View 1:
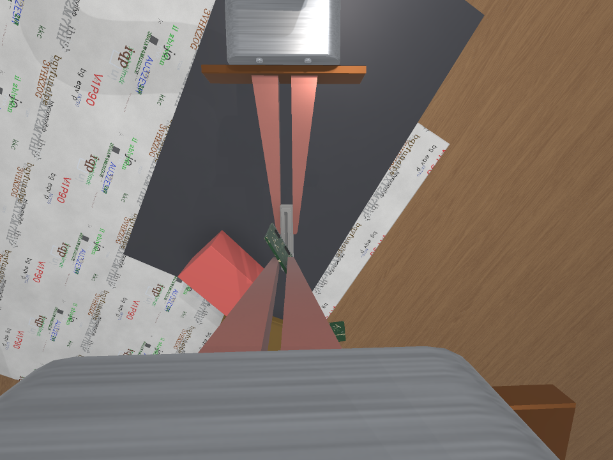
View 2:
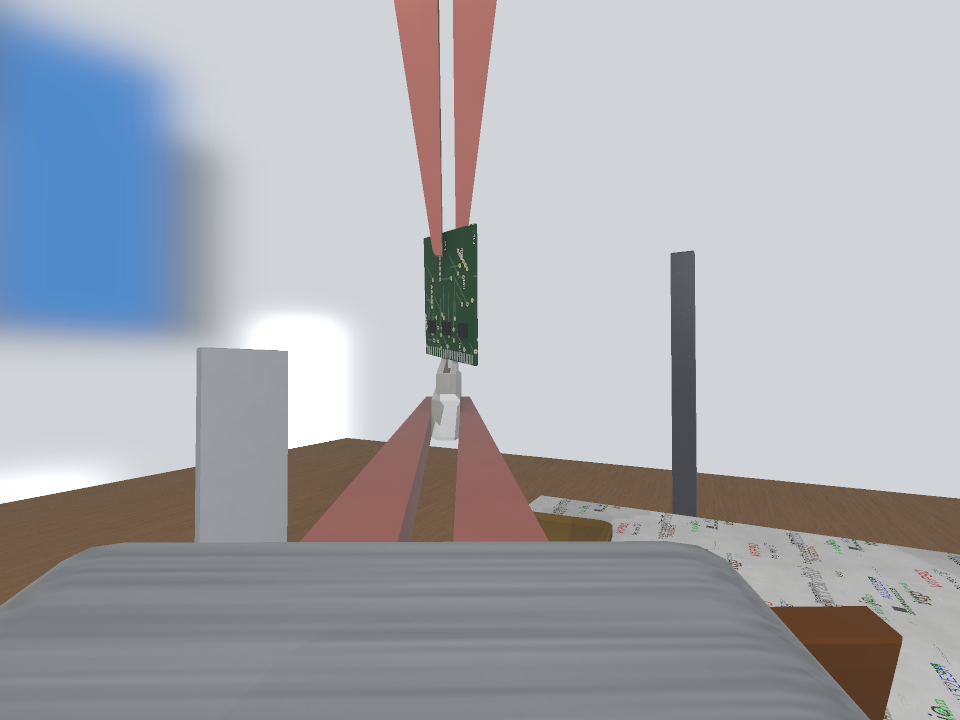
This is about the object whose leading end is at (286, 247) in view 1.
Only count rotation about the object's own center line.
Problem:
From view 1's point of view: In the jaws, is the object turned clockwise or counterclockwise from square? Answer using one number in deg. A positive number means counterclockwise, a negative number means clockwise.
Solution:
+29
